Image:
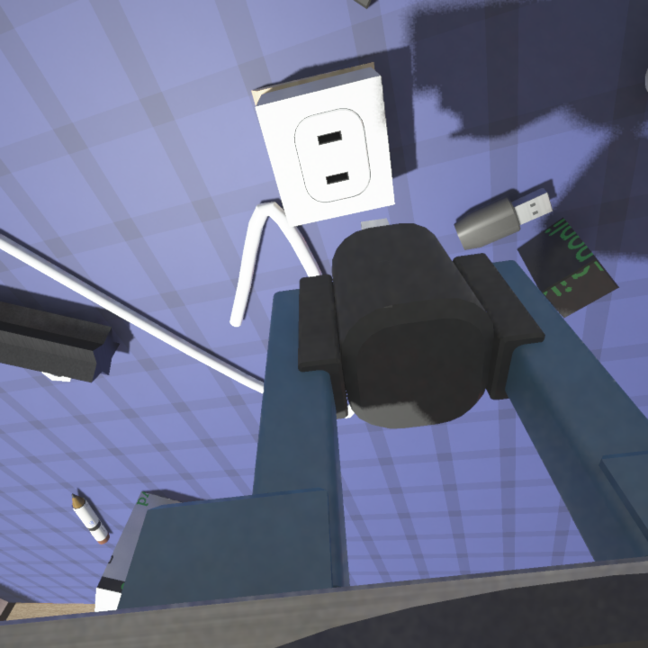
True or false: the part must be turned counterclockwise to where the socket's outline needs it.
True
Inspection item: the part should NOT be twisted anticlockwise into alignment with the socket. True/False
False
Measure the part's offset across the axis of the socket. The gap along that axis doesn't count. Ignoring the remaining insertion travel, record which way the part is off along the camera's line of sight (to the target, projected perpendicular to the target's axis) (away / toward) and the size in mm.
Away, 11 mm
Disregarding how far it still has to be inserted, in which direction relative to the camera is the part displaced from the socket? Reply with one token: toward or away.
away
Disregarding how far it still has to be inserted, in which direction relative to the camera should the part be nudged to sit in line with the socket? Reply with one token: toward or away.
toward
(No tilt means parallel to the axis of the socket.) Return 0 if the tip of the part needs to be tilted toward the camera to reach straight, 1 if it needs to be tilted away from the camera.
0
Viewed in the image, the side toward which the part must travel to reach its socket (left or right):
Left
